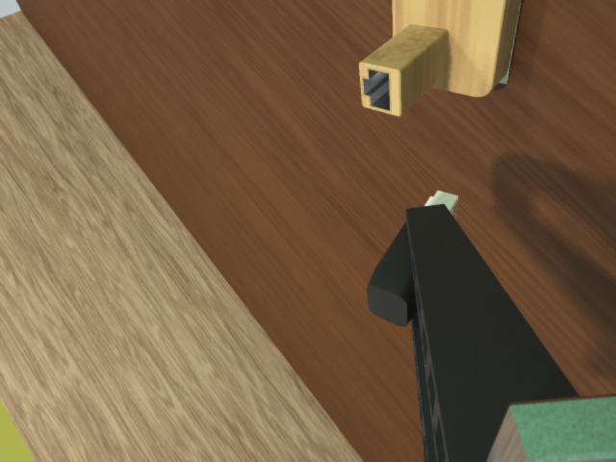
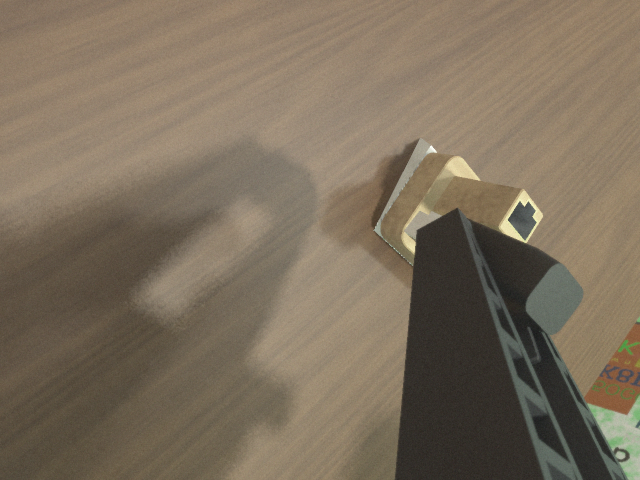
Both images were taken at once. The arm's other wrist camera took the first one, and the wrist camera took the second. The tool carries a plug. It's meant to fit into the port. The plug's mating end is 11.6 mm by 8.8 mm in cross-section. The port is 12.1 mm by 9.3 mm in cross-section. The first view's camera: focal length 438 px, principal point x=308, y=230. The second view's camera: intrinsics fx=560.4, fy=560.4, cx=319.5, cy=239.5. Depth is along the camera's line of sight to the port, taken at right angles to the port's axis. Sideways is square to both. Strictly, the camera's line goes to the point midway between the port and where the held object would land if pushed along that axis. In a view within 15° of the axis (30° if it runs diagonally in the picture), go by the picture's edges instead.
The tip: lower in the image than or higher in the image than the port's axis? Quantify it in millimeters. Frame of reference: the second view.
lower, 10.7 mm
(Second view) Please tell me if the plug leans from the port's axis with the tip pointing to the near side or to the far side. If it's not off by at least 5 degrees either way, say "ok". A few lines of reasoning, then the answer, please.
If it were straight, the plug would be seen about 45° from end-on
It's seen about 43° from end-on
Its tail end leans 45 - 43 = 2° to the near side, so its tip points to the far side
Answer: ok
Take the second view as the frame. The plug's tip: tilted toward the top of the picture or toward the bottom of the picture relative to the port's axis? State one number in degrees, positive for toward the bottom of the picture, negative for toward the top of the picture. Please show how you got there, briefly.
Tip at x=423, y=232
30 mm back along its center line: x=507, y=275
If it were straight, that would be at x=516, y=263
The difference has a component of 14.1 px toward the bottom of the picture
At about 4.61 px/mm, that's 14.1 / 4.61 = 3.1 mm
Its tail end leans asin(3.1 / 30) = 6° that way, so its tip points toward the top of the picture
Answer: -6
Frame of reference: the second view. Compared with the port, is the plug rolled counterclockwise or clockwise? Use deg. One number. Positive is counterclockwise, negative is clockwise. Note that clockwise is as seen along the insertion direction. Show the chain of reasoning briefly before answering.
Across its tip, its midline runs from x=412, y=245 to x=433, y=219
Matched to the port, that would run from x=412, y=245 to x=433, y=219
So it's rolled about 0°
Answer: 0
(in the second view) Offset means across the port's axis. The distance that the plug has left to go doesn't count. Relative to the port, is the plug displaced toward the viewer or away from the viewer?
Toward the viewer
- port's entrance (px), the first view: x=379, y=90
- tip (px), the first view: x=447, y=206
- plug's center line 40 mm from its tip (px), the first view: x=391, y=298
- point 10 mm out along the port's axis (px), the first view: x=360, y=106
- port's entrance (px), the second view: x=522, y=221
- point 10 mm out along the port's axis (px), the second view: x=550, y=228
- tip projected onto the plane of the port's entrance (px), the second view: x=417, y=230
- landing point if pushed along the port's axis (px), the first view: x=450, y=201
